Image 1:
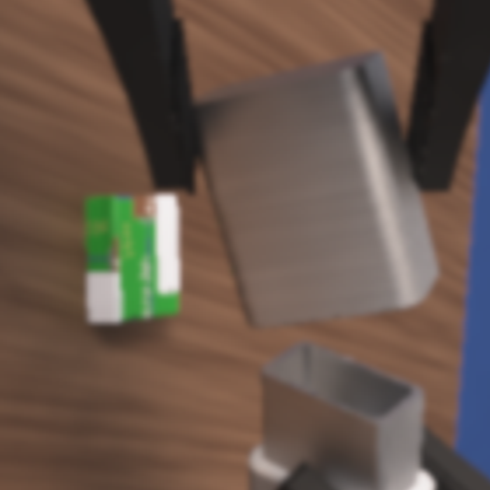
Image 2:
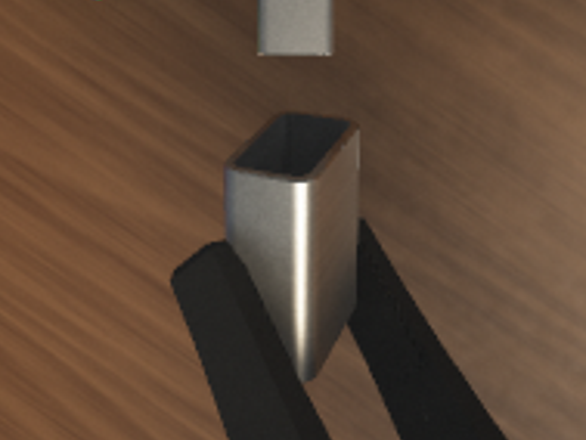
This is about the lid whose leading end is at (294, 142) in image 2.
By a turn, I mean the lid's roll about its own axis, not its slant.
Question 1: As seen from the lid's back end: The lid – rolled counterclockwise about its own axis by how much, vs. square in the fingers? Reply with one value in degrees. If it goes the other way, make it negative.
-19
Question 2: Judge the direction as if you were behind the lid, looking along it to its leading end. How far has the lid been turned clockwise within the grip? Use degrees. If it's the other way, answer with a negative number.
19
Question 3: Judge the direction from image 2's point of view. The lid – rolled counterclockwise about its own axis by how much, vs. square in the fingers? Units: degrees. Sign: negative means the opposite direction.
19
